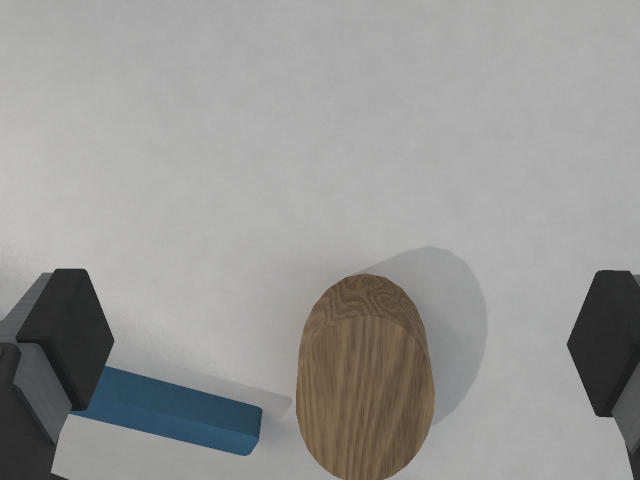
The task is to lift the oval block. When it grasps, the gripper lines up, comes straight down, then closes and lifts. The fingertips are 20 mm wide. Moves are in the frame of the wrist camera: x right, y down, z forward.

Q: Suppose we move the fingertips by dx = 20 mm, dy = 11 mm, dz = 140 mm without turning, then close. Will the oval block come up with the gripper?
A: No.

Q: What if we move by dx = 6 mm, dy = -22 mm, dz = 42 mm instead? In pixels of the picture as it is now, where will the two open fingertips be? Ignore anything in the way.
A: (181, 213) and (530, 213)

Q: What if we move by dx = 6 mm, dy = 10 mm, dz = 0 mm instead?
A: (133, 352) and (610, 356)
